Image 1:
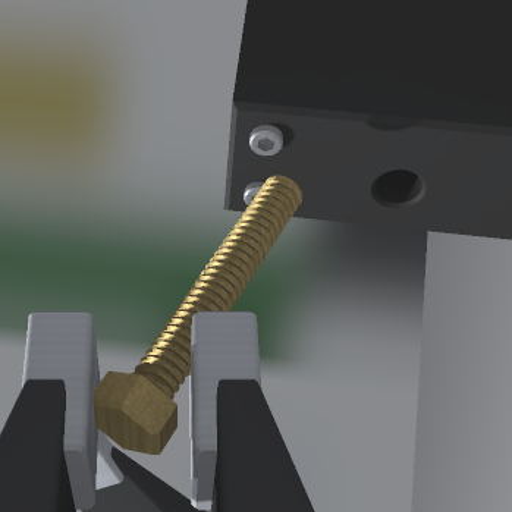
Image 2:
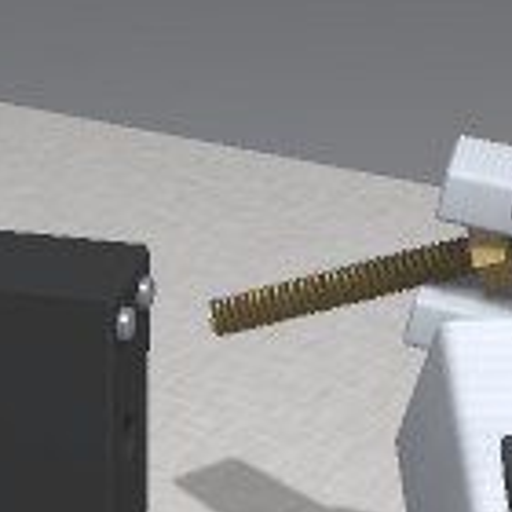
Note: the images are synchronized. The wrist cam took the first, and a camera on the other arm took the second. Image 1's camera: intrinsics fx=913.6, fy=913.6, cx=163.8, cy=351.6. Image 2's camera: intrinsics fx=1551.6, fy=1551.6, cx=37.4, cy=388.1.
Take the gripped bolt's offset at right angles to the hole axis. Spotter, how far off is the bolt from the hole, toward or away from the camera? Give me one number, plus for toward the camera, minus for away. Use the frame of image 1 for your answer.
+11 mm
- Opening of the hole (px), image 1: (398, 189)
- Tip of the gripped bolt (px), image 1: (284, 190)
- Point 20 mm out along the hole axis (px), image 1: (398, 291)
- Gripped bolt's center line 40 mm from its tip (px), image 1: (139, 405)
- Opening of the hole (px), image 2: (127, 438)
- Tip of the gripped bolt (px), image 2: (214, 318)
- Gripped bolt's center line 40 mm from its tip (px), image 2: (484, 251)
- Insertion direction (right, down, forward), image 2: [-0.95, -0.12, 0.29]
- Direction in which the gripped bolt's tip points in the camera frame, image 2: [-0.87, 0.21, 0.44]
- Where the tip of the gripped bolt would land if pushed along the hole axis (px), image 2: (142, 310)
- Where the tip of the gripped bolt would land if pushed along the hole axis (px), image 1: (289, 136)
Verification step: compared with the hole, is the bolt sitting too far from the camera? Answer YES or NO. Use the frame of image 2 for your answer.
NO
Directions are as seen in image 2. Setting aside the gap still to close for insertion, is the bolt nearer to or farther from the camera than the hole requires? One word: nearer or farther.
nearer
